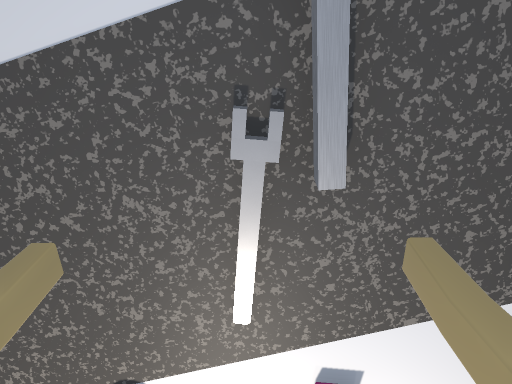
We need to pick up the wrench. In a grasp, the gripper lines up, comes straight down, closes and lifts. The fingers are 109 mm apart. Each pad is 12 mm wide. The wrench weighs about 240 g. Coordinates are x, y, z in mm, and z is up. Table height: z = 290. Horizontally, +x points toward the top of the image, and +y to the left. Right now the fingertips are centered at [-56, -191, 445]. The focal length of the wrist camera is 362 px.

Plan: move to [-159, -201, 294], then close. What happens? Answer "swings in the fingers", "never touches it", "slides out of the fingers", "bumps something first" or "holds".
holds
